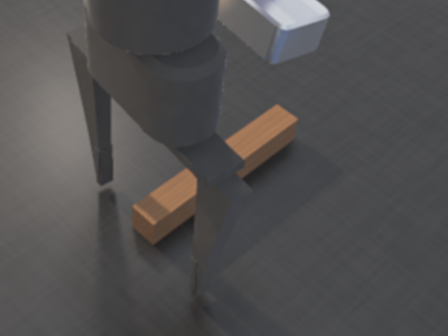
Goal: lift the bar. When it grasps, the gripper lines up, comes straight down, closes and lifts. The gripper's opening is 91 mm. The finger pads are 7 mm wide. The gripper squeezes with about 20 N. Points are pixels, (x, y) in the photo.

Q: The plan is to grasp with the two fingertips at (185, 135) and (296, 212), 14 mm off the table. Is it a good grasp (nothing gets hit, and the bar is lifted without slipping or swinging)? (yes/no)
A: yes
